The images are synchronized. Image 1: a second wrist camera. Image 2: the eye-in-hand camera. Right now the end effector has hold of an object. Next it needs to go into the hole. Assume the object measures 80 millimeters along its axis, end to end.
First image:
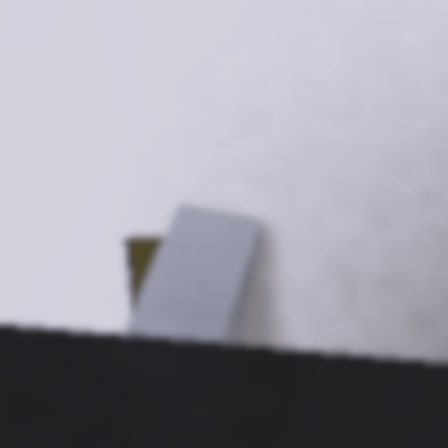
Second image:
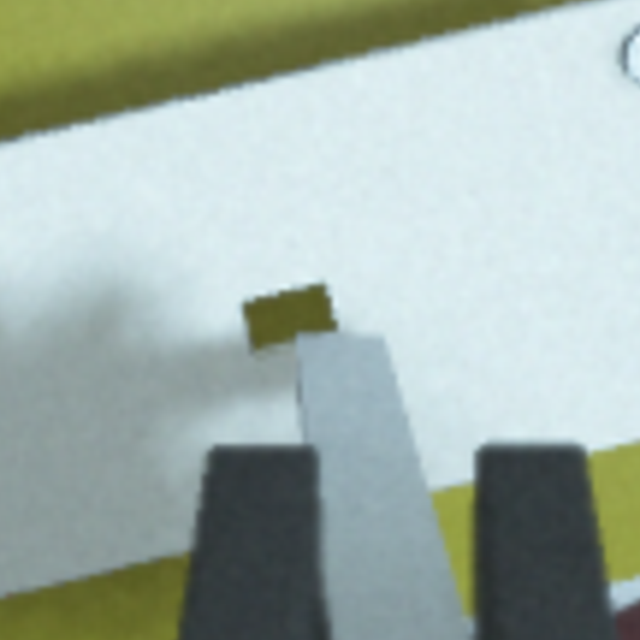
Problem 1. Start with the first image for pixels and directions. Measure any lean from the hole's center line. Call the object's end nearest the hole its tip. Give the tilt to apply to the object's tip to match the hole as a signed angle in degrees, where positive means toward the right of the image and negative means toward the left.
-3.1°

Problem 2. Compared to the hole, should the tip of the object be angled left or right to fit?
Left.

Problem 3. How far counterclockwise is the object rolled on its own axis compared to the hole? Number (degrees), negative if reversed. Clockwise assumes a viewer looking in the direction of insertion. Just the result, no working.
-12.6

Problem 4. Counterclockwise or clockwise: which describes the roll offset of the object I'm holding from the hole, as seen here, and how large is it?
Clockwise, 12.6°.

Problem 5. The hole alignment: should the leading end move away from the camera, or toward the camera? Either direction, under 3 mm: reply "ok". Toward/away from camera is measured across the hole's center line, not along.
Away

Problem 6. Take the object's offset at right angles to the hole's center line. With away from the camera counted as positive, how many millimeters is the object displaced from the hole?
-4.4 mm
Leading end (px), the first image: (211, 267)
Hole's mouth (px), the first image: (171, 291)
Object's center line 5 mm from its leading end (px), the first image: (201, 293)
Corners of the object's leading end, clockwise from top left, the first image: (178, 202), (262, 217), (244, 330), (162, 315)
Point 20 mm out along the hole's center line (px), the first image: (143, 407)
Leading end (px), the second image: (340, 364)
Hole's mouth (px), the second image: (290, 320)
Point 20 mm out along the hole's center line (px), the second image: (299, 396)
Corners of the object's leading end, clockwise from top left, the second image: (295, 336), (383, 333), (384, 391), (296, 394)
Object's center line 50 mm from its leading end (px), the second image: (382, 578)
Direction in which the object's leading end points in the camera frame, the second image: [-0.11, -0.32, 0.94]
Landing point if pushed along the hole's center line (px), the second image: (336, 345)
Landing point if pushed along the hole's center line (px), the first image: (217, 239)

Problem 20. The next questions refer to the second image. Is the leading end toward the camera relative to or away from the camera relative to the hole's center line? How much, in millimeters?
Away, 3.1 mm

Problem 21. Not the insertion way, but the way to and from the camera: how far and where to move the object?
3.1 mm closer to the camera
